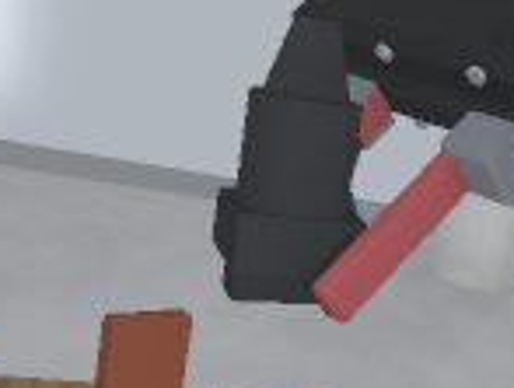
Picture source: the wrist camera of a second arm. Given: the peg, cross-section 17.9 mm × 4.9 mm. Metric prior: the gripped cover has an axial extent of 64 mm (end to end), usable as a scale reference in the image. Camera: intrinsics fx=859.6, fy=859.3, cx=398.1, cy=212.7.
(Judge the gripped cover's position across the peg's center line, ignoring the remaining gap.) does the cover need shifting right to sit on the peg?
no
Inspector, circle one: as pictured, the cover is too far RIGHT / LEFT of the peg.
Right
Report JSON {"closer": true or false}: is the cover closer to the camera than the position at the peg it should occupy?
{"closer": false}
